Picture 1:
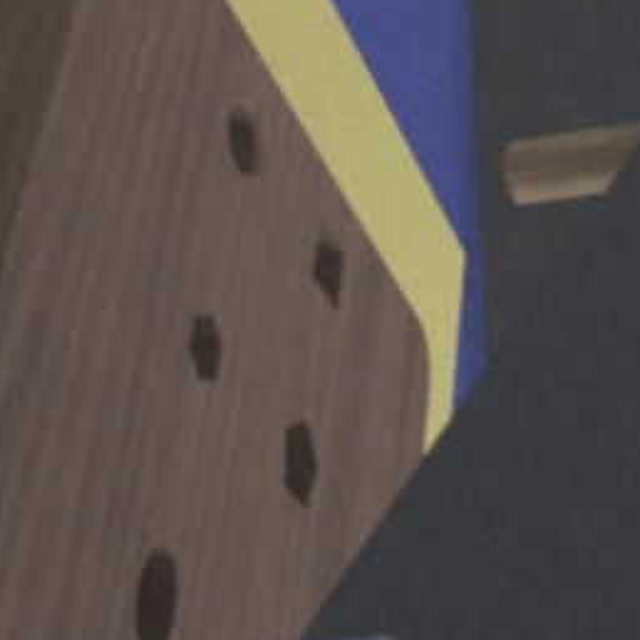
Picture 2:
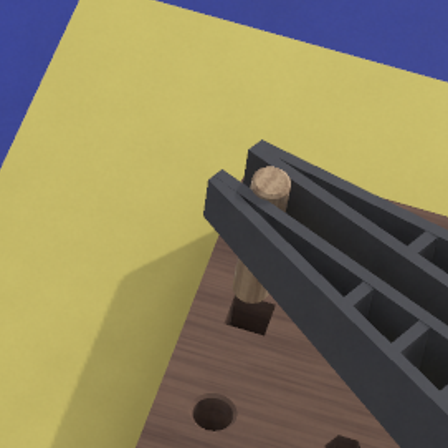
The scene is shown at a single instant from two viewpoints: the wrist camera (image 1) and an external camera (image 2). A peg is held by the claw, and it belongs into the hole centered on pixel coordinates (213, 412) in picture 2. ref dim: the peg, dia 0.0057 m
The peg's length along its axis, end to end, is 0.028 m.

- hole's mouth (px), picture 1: (246,138)
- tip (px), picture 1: (512,173)
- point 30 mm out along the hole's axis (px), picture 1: (576,97)
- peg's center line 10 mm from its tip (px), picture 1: (617,157)
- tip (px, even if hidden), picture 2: (250,289)
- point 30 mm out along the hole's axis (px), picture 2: (232,292)
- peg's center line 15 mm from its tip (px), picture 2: (261,233)
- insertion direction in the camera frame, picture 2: [-0.09, 0.62, 0.78]
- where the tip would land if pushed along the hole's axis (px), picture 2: (236,377)
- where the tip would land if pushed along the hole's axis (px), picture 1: (277,202)
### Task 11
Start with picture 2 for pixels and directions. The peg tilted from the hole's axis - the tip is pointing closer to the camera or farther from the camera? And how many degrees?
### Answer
5.4 degrees farther
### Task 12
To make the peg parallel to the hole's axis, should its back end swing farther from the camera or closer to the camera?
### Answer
farther
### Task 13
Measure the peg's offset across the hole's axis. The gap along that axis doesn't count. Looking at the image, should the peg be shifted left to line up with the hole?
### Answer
Yes
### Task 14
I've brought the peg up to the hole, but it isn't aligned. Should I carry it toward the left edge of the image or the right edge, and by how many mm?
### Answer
The left edge, 2.7 mm
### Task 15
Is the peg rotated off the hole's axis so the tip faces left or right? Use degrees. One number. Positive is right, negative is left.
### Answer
-0.8
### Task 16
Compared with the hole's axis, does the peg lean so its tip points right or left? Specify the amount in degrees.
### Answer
0.8 degrees left
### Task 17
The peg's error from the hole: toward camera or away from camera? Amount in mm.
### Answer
Away from camera, 7.6 mm.
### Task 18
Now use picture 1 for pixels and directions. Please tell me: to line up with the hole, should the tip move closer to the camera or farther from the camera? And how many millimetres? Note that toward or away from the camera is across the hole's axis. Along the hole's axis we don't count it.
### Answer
5.3 mm closer
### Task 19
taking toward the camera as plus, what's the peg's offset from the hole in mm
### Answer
-5.3 mm
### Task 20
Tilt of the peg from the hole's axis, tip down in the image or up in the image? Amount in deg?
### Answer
2.0 degrees down
